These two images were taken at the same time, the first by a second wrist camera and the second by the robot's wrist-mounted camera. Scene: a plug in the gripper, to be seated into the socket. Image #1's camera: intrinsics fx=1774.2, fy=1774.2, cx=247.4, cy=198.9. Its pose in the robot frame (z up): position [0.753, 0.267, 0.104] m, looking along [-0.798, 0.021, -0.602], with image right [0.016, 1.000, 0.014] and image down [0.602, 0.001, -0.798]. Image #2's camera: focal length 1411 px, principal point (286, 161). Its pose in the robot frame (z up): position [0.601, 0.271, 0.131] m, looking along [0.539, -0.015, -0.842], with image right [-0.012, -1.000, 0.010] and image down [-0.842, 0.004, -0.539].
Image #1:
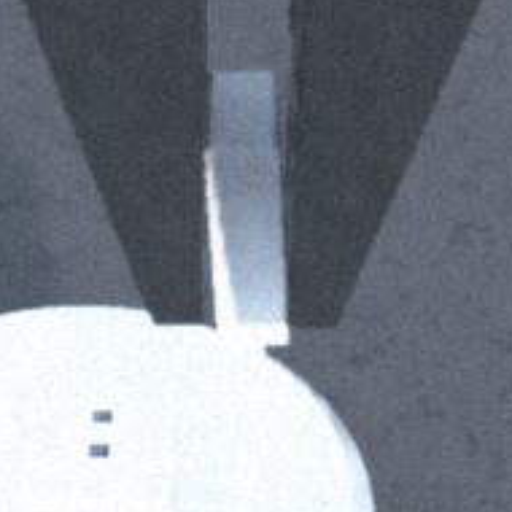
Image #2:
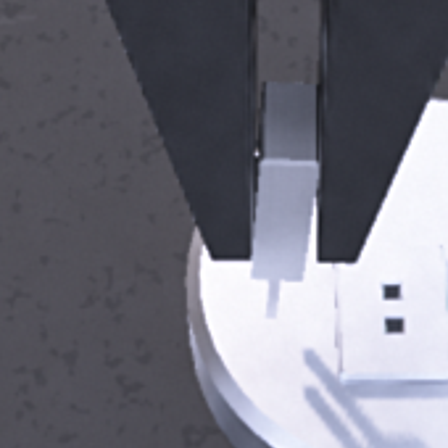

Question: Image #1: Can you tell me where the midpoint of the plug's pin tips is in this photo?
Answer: (258, 395)
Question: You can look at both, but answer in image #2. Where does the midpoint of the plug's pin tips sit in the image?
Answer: (271, 296)
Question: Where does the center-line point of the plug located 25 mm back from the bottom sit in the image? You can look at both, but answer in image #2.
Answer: (289, 129)
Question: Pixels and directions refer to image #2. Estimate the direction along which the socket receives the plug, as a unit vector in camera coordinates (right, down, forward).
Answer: [-0.01, 0.54, 0.84]
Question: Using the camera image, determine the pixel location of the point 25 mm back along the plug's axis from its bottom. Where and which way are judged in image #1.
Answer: (243, 121)
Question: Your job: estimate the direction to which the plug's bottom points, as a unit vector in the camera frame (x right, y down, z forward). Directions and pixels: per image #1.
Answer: [0.04, 0.76, 0.65]
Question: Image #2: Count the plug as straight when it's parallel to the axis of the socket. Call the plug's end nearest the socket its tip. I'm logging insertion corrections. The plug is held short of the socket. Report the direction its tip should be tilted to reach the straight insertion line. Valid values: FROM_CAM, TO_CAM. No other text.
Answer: FROM_CAM
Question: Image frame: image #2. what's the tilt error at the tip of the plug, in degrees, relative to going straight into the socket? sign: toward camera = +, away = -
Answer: +4.0°
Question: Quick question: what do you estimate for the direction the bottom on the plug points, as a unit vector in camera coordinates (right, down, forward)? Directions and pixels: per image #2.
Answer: [-0.07, 0.59, 0.80]
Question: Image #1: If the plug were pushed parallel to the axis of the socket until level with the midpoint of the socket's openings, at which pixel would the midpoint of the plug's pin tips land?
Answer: (257, 426)
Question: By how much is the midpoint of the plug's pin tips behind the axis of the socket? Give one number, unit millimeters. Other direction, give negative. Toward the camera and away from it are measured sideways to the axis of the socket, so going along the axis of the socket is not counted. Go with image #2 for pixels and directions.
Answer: -2
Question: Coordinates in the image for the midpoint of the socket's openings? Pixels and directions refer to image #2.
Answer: (393, 307)
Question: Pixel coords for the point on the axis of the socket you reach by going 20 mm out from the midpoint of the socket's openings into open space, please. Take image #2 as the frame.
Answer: (411, 196)
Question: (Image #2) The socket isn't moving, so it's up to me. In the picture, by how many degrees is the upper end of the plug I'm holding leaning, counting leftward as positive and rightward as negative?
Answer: -2.9°
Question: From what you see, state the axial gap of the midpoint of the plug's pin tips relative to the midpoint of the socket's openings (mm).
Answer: 3 mm
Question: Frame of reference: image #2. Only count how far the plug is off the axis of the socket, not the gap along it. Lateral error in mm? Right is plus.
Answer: -11 mm
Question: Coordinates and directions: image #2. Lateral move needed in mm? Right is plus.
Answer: 11 mm
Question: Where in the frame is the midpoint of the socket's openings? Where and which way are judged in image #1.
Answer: (100, 430)
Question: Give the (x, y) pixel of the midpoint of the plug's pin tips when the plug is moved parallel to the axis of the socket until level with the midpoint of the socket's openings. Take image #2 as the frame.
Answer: (271, 311)
